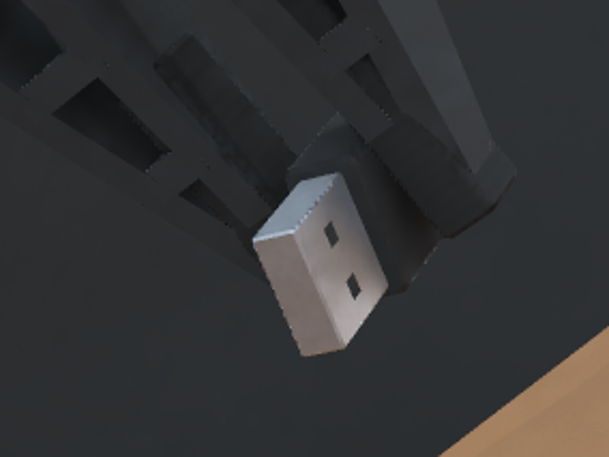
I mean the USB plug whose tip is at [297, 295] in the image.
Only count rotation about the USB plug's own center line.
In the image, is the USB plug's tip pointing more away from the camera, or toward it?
Toward

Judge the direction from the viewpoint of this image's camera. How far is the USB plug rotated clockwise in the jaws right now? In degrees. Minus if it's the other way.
20

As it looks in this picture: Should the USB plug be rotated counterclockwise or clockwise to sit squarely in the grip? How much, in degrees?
20° counterclockwise
